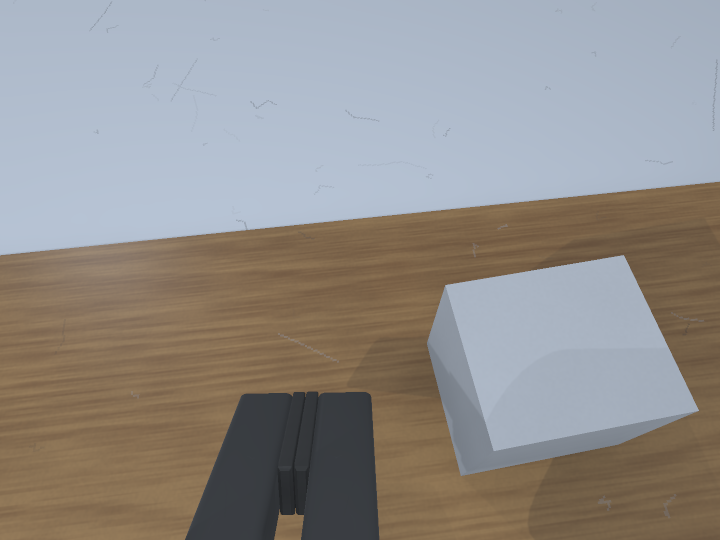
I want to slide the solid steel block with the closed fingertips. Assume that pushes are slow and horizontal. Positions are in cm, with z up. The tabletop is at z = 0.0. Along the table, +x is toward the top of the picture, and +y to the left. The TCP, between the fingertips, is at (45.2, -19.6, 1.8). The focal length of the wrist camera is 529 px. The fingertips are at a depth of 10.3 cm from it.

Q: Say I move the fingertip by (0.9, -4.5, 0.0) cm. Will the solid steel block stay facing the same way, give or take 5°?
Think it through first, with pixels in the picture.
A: The push goes from (306, 411) to (531, 368).
In the picture, it goes mostly right.
The center of mass is at (538, 371). Projected to the push's height, it's at (542, 367).
The push's line passes through the center of mass.
Pushing right, through the center of mass, slides it with almost no turn.
Answer: Yes.

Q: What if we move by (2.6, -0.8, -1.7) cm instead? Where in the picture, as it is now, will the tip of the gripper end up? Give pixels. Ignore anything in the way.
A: (348, 318)
